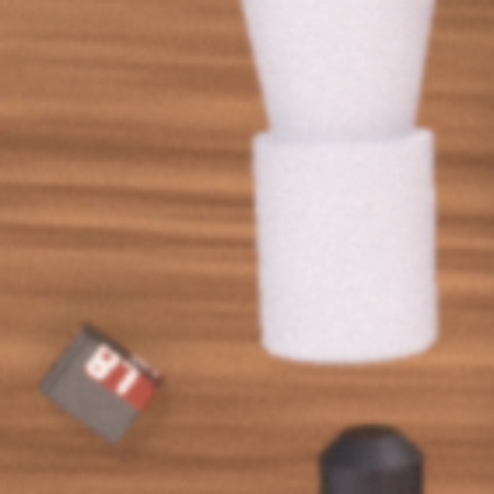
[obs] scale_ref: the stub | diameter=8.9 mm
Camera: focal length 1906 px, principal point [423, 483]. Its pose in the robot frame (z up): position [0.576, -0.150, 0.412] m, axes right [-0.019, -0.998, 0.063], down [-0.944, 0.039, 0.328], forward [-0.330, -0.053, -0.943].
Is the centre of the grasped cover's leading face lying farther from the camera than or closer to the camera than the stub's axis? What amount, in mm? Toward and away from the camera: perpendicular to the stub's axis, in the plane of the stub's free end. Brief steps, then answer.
Leading end at [349, 342], stub at [369, 431]
Gap along the axis ≈ 8.0 mm
Pushed straight on, it lands at [352, 436]
Its miss has a component of 4.0 px closer to the camera
Scale that way ≈ 3.23 px/mm
Offset = 4.0 / 3.23 = 1.2 mm
=> 1.2 mm closer
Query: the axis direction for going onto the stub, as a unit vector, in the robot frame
[-1.00, 0.00, 0.04]
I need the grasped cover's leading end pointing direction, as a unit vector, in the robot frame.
[-1.00, 0.00, 0.02]
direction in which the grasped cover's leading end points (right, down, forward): [0.02, 0.95, 0.31]
